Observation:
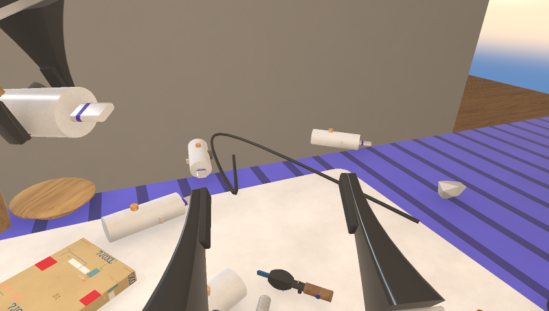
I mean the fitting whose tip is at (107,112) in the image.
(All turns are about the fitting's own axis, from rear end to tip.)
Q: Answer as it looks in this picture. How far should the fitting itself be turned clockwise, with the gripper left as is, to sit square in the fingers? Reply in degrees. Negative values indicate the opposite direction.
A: 8

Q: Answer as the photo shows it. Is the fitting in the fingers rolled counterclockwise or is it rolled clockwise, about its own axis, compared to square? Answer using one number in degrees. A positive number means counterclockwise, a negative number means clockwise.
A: 8
